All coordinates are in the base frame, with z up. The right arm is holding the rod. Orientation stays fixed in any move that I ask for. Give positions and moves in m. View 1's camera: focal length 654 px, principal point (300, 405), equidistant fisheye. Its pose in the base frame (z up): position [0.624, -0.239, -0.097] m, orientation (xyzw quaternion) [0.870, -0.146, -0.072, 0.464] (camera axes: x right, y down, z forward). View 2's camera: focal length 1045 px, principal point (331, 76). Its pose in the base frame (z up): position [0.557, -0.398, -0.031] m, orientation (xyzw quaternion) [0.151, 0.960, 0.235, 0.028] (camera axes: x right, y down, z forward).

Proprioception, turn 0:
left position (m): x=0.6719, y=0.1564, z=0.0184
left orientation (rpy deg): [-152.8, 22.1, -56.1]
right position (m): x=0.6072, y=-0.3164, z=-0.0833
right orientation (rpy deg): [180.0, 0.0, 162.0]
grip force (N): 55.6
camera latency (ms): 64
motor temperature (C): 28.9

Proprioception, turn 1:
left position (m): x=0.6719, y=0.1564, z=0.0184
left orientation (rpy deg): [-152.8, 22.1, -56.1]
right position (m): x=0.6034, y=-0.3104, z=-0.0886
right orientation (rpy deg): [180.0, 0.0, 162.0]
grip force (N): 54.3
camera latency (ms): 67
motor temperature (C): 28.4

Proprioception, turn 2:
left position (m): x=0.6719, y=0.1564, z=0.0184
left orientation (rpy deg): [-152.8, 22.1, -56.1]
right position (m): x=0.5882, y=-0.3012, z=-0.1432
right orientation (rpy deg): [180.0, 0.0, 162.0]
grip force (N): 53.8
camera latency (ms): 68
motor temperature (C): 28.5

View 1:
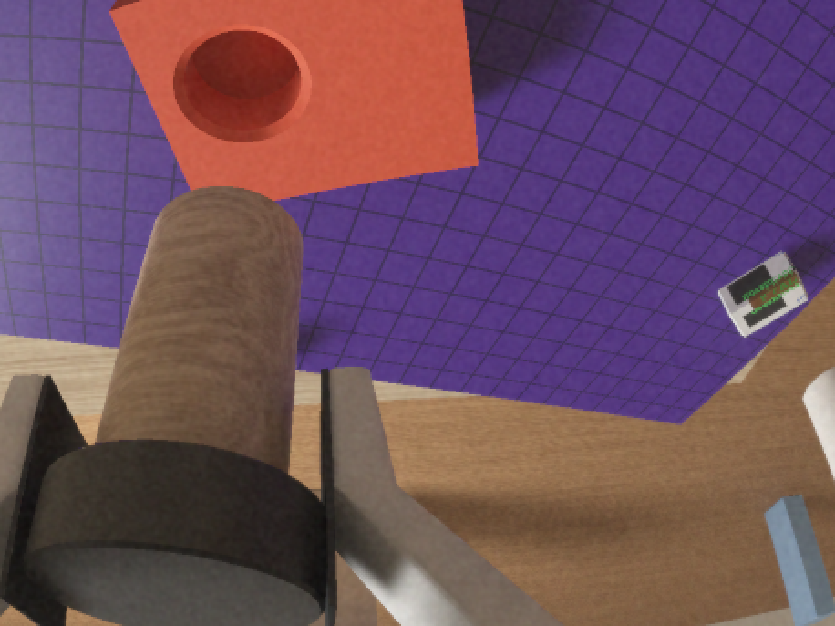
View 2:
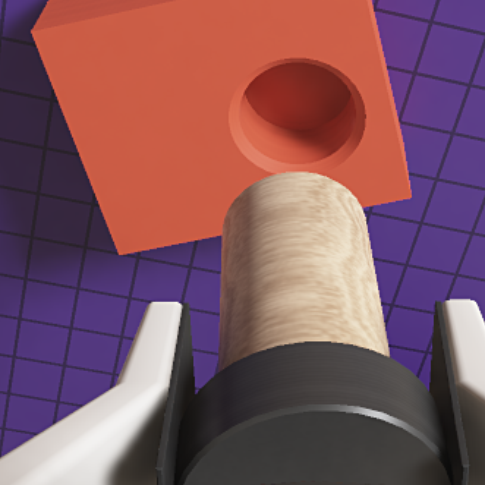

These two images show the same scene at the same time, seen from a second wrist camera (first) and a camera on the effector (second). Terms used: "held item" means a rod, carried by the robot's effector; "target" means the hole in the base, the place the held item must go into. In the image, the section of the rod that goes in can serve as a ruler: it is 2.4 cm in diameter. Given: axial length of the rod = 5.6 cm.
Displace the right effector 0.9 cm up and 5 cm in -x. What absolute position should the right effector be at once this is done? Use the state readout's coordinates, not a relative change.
x=0.5382, y=-0.3012, z=-0.1342
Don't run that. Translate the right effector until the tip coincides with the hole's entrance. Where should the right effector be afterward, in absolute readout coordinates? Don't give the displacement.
x=0.5895, y=-0.2973, z=-0.1885
